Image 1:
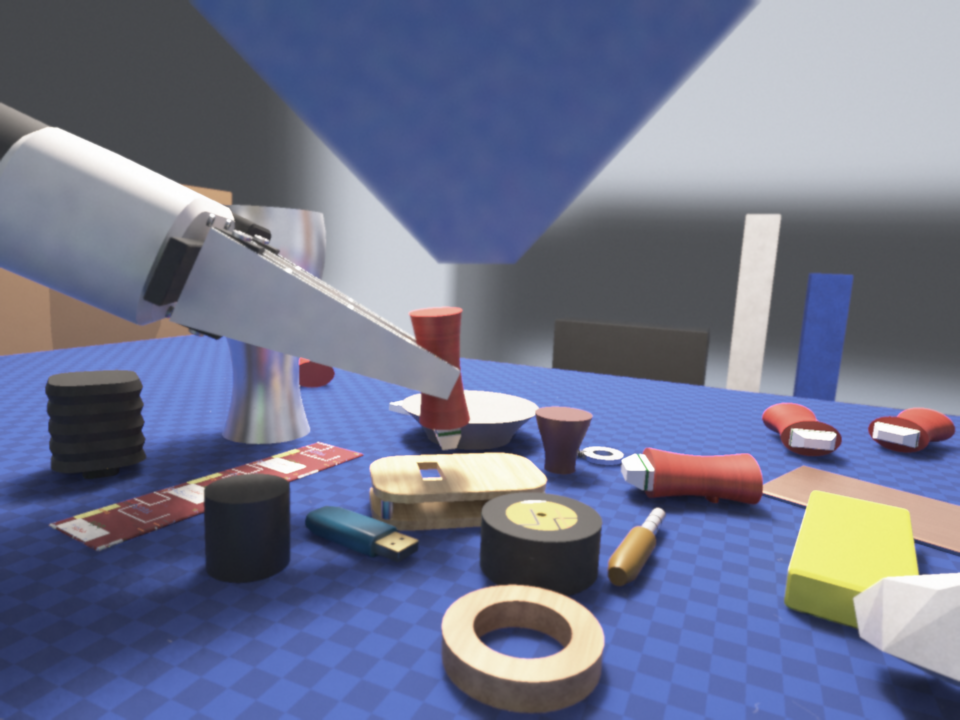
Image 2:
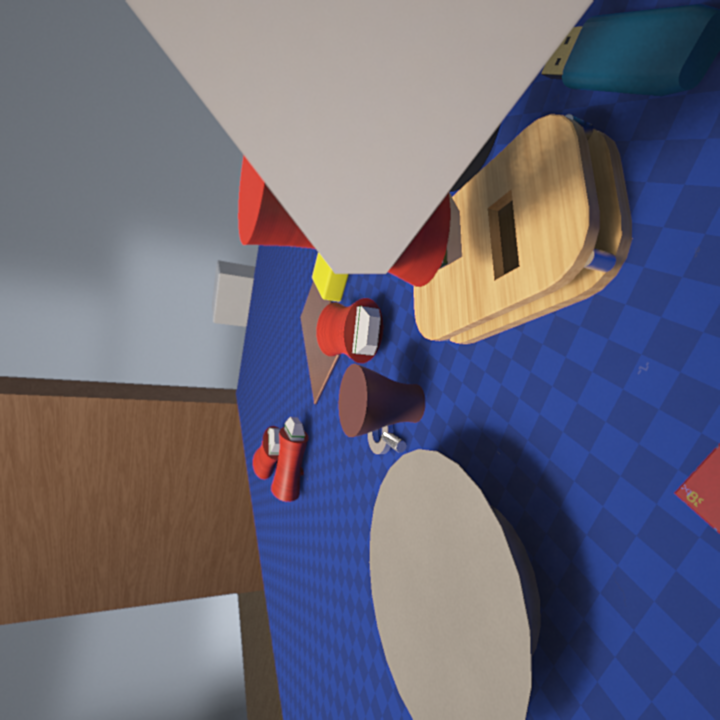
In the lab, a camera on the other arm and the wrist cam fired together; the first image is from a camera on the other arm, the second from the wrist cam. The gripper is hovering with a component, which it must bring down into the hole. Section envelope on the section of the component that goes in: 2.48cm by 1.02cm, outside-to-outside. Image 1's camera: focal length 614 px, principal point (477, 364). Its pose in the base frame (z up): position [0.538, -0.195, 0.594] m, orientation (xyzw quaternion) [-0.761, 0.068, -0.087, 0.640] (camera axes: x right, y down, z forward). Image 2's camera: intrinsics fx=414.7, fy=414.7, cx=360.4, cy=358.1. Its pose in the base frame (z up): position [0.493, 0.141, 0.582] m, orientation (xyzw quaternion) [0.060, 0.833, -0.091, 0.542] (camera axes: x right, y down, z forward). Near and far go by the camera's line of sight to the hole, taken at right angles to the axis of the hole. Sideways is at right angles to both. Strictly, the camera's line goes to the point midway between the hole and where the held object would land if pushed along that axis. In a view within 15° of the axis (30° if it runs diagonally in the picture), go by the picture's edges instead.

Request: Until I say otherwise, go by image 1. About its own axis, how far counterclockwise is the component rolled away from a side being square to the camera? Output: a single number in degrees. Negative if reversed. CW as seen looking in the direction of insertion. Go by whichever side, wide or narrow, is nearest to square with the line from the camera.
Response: 7

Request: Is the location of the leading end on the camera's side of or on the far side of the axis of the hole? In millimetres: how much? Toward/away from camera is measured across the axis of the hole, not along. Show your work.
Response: Image 1: leading end at (446, 444), hole at (430, 470)
Image 2: leading end at (454, 238), hole at (502, 235)
Let g be the gap along the axis, d the offset away from image 1's camera, and s the offset to the right in image 1
s ≈ 7.1 mm
In image 1 it looks 12.2 mm out along the axis: 0.94 g + 0.33 d = 12.2
In image 2 it looks 4.2 mm across the axis (down is positive): 0.89 d + 0.45 s = 4.2
Solving: g = 12.6 mm, d = 1.1 mm
Answer: 1.1 mm to the far side

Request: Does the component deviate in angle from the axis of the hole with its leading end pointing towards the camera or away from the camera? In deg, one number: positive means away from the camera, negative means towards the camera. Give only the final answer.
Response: 1

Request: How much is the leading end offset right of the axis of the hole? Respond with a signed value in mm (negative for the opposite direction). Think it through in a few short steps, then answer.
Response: Leading end at (446, 444), hole at (430, 470)
Gap along the axis ≈ 12.5 mm
Pushed straight in, it lands at (445, 469)
Its miss has a component of 15.1 px right
Scale that way ≈ 2.14 px/mm
Offset = 15.1 / 2.14 = 7.1 mm
Answer: 7.1
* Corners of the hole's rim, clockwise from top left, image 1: (415, 461), (437, 461), (446, 479), (423, 480)
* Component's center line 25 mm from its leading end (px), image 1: (442, 392)
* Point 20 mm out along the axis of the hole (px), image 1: (432, 428)
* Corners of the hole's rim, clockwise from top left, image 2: (487, 208), (511, 189), (519, 266), (494, 281)
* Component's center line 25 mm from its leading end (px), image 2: (386, 215)
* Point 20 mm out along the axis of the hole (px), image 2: (447, 221)
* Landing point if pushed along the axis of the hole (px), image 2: (486, 246)

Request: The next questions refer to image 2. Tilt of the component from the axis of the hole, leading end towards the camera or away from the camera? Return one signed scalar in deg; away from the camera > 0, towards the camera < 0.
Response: 6

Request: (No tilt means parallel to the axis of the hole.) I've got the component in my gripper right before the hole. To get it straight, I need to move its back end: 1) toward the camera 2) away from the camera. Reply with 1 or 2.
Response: 2

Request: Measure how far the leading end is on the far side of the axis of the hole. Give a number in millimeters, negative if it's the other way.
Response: 5.9
